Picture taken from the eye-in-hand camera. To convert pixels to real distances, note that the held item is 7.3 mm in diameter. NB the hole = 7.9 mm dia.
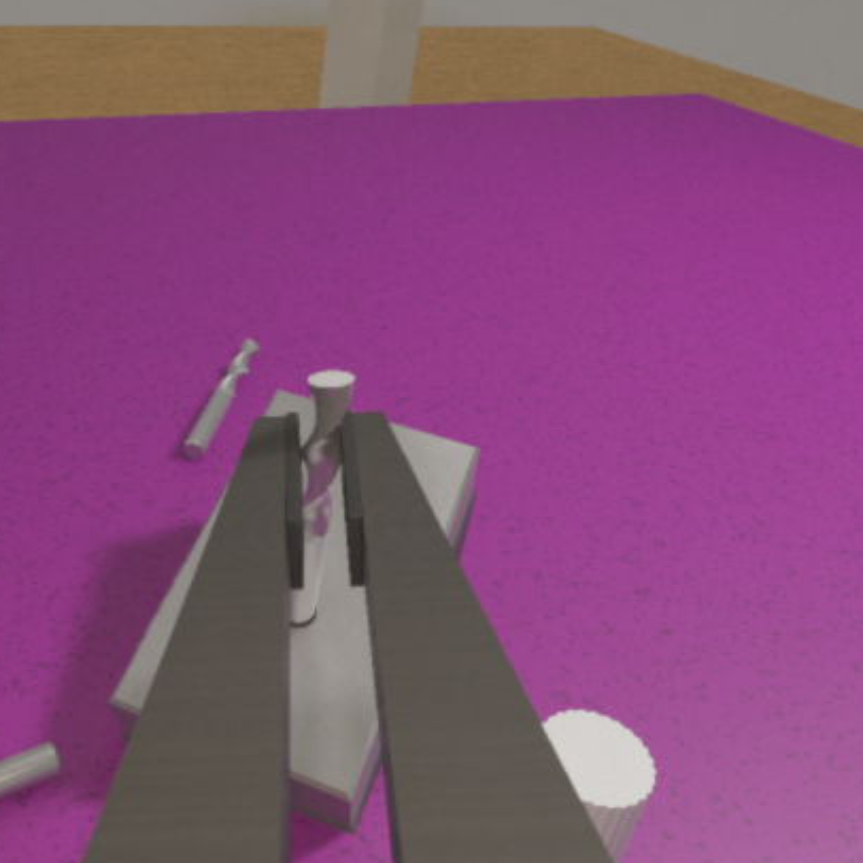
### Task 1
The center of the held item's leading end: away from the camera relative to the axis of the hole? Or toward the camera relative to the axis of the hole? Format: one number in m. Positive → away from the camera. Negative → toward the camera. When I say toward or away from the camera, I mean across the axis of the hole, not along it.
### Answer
0.0000
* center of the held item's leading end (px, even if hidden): (298, 608)
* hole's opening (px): (299, 611)
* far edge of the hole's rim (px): (297, 595)
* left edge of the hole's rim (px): (281, 613)
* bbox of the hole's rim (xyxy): [280, 595, 317, 628]
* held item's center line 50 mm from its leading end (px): (317, 476)
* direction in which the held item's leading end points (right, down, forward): [-0.06, 0.62, 0.78]
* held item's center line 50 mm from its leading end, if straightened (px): (284, 478)
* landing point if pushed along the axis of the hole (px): (298, 611)
